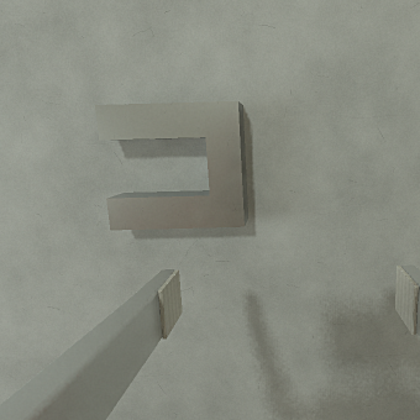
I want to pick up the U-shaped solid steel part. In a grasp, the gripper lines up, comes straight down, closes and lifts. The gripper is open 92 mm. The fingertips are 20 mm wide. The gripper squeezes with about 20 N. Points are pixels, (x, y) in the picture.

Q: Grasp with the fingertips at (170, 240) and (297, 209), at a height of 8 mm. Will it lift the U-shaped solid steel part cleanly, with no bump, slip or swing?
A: No.
